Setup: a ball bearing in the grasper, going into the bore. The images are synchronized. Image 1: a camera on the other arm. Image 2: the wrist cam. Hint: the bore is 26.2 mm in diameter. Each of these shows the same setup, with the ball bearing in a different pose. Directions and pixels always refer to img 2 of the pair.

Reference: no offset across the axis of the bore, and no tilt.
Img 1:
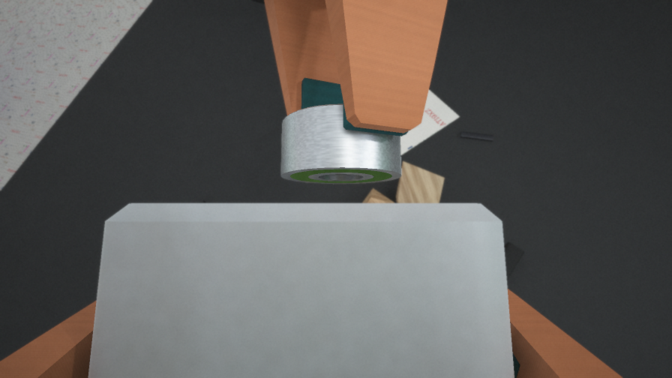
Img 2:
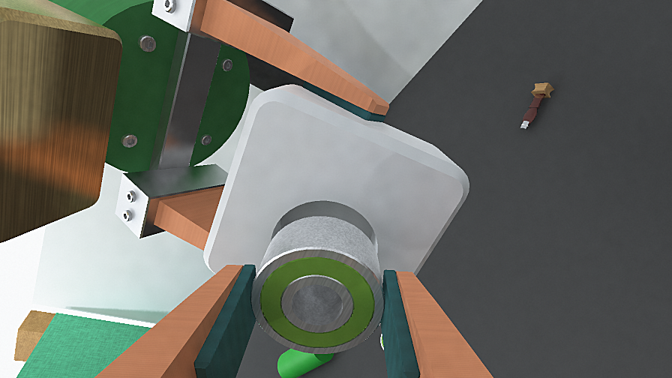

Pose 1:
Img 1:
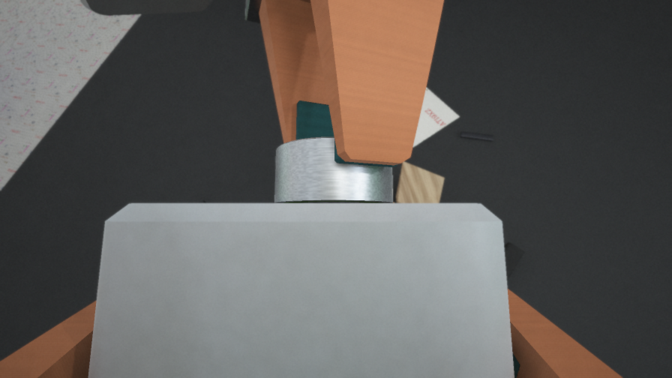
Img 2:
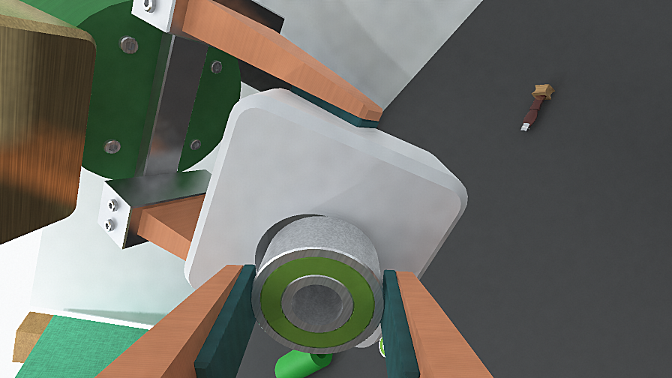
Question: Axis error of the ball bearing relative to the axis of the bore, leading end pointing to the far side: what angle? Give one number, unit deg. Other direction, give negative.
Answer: 0
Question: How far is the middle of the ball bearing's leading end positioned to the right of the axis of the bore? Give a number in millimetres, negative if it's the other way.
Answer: +2.3
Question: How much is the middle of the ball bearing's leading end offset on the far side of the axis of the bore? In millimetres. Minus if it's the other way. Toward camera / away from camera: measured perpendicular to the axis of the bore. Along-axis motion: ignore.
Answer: -1.0
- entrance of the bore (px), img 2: (311, 265)
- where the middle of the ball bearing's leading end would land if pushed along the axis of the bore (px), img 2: (322, 263)
